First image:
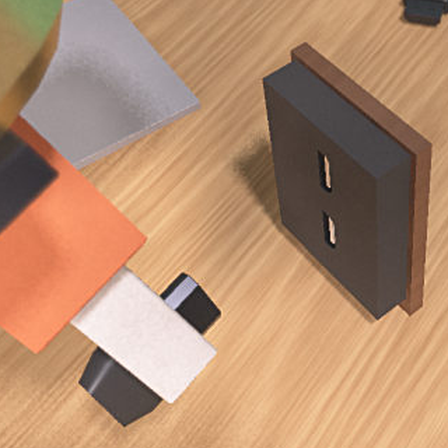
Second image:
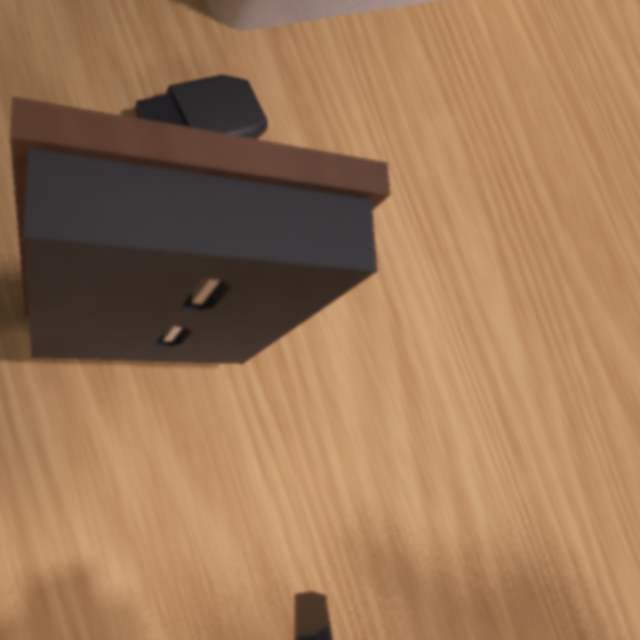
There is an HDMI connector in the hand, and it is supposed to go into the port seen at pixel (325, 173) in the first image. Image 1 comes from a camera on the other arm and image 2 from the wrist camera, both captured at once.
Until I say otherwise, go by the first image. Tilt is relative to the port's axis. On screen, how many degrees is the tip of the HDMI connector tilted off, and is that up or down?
13°, up

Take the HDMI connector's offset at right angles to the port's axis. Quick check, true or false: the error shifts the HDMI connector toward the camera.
True

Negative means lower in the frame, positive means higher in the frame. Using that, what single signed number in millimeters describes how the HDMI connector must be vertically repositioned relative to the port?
+7.6 mm

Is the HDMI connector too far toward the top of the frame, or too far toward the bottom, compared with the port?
Too far toward the bottom
